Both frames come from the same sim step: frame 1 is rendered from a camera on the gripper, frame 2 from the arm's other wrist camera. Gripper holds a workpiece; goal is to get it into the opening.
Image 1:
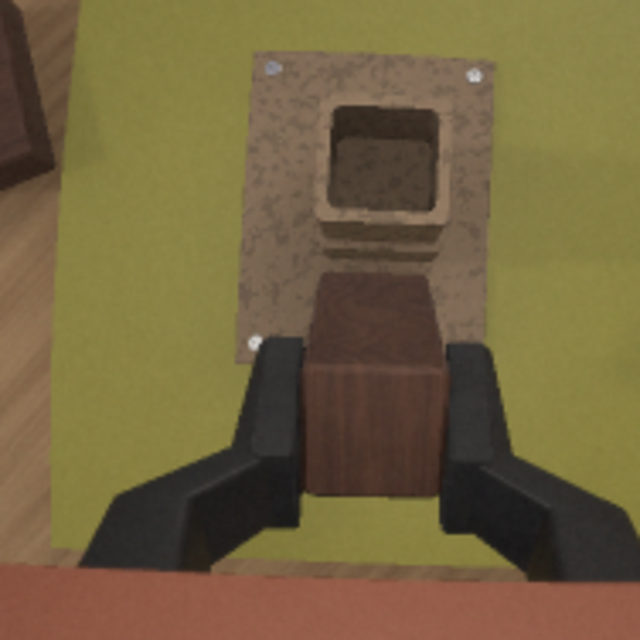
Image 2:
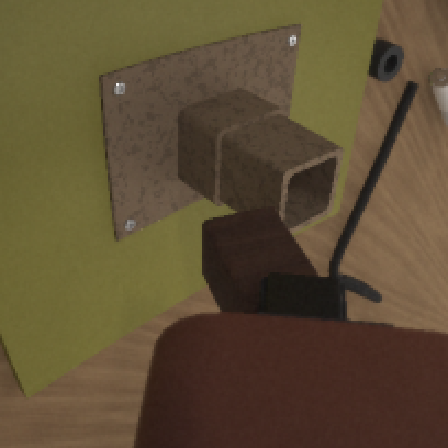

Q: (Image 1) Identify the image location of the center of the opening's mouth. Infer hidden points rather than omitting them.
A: (383, 158)
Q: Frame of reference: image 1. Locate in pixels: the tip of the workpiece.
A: (372, 323)
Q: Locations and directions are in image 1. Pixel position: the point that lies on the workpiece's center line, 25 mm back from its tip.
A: (373, 367)
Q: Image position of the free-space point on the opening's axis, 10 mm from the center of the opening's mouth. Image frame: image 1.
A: (384, 146)
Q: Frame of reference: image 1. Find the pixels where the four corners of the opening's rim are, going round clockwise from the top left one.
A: (332, 104), (440, 109), (436, 213), (326, 208)
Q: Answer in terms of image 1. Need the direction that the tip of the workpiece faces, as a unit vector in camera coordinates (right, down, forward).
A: [-0.05, -0.46, 0.89]
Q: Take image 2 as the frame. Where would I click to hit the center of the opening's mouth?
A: (310, 194)
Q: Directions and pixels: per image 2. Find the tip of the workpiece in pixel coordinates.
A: (236, 240)
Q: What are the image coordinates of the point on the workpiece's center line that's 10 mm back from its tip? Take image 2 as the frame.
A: (249, 262)
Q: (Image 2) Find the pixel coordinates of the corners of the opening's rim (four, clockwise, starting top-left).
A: (289, 176), (338, 154), (328, 209), (281, 233)
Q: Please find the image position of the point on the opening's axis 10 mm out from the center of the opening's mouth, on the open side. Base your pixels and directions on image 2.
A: (332, 208)
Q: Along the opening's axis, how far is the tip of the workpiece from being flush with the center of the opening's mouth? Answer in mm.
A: 3.8 mm
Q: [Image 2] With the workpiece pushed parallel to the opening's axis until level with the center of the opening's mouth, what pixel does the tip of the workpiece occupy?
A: (228, 233)
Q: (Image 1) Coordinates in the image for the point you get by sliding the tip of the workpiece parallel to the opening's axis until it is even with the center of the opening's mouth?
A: (372, 324)
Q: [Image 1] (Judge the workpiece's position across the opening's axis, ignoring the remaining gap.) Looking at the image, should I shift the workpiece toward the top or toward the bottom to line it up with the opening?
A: Shift it toward the top of the image.
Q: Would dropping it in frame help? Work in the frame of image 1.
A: No
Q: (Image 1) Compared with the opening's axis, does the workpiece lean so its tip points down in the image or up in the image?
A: Up
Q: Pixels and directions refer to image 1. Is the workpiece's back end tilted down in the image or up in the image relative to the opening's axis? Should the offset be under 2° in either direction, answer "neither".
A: Down
